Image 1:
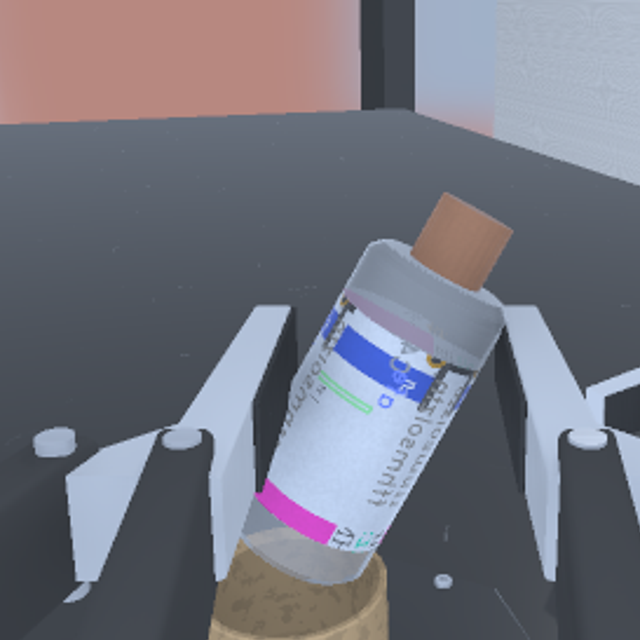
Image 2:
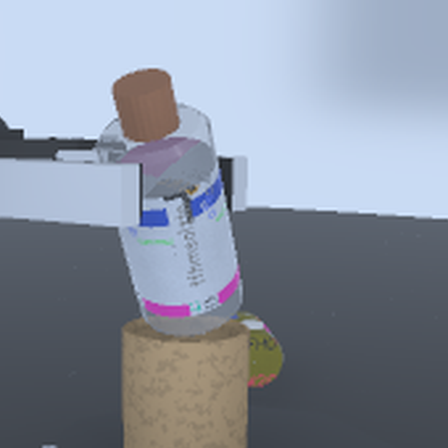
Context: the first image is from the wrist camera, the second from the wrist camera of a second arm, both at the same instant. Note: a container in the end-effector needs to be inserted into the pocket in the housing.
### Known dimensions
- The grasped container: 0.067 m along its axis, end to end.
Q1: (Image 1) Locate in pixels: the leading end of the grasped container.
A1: (291, 540)
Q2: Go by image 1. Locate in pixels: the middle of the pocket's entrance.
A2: (290, 577)
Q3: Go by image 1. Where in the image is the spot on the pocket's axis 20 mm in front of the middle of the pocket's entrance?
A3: (286, 475)
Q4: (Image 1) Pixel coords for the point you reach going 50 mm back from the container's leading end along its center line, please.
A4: (428, 299)
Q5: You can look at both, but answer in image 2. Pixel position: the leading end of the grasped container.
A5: (193, 306)
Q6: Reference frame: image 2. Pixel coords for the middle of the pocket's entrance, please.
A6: (186, 327)
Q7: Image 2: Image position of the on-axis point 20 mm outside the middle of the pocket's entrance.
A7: (187, 253)
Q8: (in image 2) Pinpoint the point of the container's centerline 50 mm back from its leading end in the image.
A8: (155, 146)
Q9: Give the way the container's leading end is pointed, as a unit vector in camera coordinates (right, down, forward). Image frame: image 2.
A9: [0.15, 0.70, 0.70]
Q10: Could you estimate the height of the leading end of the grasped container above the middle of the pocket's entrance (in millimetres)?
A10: 6.0 mm
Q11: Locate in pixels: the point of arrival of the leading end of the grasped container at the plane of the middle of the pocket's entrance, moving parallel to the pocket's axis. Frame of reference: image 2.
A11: (193, 328)
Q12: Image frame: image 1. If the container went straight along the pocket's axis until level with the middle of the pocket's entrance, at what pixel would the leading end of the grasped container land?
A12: (292, 570)
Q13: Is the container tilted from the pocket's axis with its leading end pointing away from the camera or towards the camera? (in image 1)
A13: towards
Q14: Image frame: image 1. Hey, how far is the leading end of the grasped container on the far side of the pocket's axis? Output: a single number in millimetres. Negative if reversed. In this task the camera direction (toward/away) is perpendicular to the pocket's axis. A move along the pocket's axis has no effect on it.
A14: 2.3
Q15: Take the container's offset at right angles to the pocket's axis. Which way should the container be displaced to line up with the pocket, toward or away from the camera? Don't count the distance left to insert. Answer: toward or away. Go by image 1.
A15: toward
